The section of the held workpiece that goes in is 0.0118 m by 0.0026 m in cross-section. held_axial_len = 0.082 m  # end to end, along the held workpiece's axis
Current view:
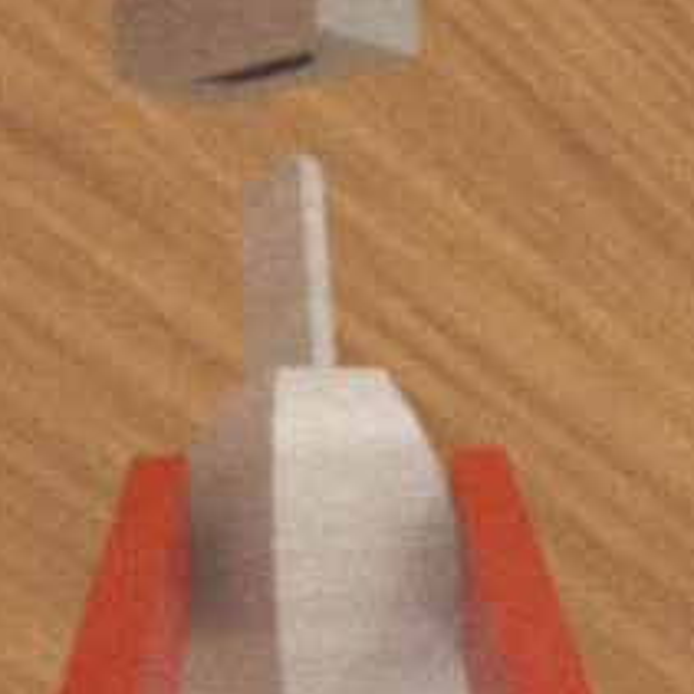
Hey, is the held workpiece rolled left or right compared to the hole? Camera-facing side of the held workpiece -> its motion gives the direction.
left
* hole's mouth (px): [263, 70]
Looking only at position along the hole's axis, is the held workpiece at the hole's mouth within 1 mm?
no
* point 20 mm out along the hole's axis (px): [267, 337]
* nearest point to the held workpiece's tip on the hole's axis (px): [264, 178]
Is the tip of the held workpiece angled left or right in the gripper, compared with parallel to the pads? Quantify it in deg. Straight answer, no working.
3° left
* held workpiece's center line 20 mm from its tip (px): [301, 447]
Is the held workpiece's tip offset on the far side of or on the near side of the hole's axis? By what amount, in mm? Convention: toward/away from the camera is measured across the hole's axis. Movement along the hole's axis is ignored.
1 mm to the near side
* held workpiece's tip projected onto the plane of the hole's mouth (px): [281, 66]
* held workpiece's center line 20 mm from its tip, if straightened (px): [288, 448]
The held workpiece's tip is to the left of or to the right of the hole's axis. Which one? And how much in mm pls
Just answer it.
1 mm right
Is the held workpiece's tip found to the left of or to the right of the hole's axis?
right
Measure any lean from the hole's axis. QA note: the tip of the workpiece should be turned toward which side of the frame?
Right
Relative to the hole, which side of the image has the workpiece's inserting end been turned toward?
Left
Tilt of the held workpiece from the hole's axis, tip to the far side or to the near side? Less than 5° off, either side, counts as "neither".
neither
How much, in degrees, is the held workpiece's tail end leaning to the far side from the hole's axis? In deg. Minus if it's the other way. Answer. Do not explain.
-2
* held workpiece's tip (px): [283, 175]
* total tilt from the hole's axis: 3°
